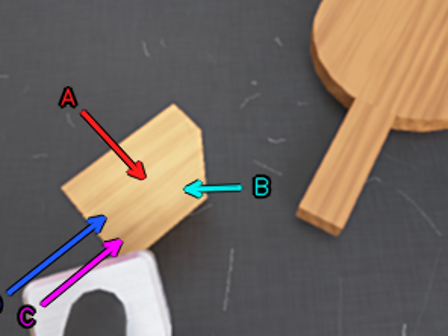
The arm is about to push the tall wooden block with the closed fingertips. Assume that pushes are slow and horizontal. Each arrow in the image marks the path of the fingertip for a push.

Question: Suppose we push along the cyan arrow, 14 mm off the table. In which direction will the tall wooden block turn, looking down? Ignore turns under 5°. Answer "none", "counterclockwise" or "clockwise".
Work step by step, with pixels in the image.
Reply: The push goes from [239, 187] to [187, 189].
In the image, it goes mostly left.
The center of mass is at [146, 193]. Projected to the push's height, it's at [153, 211].
The push's line passes above the center of mass.
Pushing left, above the center of mass, turns it counterclockwise.
Answer: counterclockwise
